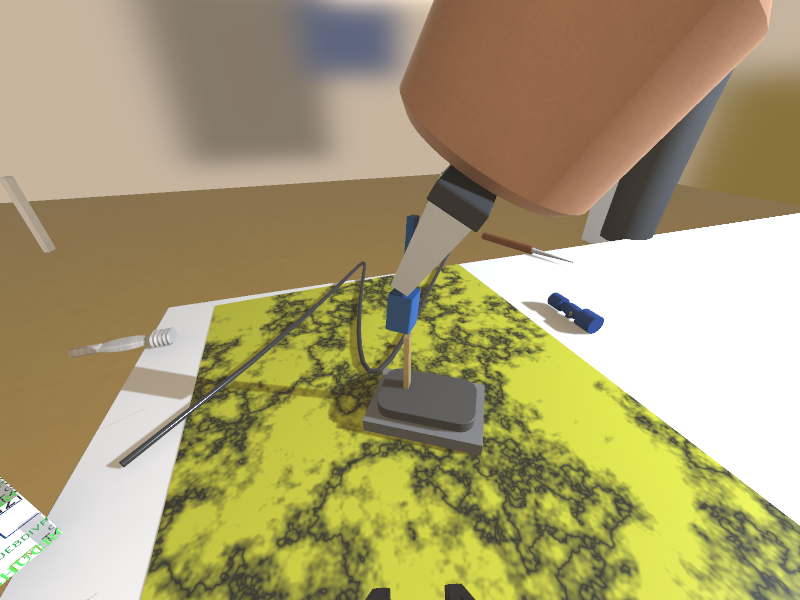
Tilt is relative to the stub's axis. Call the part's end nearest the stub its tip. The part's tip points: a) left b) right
a

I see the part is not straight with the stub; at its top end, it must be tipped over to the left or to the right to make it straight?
It must be tipped to the left.

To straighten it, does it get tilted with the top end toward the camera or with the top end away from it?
Top toward

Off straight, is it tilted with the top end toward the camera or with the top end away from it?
Top away

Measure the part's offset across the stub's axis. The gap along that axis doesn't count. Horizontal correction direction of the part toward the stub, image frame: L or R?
R

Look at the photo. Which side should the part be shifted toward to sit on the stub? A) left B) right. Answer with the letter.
B

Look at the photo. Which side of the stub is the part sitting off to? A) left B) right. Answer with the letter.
A

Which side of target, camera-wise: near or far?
Near.

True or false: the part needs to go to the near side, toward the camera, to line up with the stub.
False

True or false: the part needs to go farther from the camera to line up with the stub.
True
